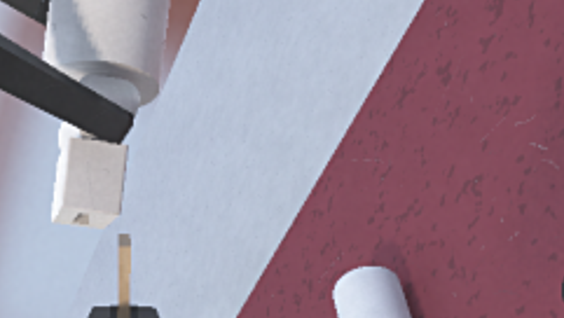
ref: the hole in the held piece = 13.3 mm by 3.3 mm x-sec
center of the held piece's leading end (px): (83, 219)
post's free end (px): (124, 239)
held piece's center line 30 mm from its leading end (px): (102, 59)
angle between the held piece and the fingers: 70 degrees
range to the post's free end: 16.8 cm
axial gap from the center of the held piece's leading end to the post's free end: 0.4 cm
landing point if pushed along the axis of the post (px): (83, 239)
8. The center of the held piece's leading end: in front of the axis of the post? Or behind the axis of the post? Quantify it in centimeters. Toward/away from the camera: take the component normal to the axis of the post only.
Hard to tell from this view: somewhere between 0.7 cm in front and 0.3 cm behind. A closer look or another angle would help.
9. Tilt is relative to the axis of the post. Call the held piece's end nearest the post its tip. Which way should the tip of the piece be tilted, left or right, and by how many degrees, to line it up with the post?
Right, 7 degrees
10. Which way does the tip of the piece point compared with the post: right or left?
Left
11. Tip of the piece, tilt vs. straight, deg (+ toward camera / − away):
18°
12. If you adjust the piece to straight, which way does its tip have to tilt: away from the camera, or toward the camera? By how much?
Away from the camera, 18 degrees
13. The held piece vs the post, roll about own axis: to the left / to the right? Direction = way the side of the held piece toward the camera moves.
right
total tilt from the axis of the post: 19 degrees
